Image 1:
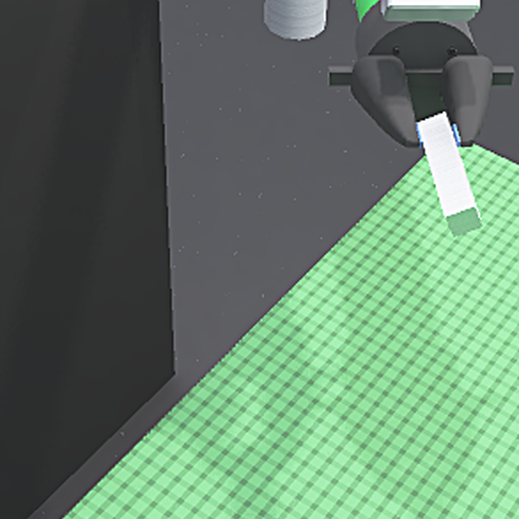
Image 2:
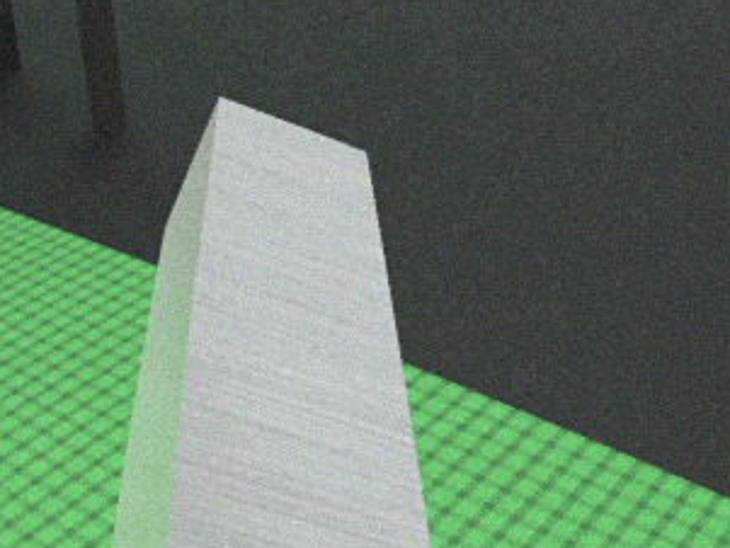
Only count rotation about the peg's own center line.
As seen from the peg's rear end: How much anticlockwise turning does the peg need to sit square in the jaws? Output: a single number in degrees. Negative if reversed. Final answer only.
25
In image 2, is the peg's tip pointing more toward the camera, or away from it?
away
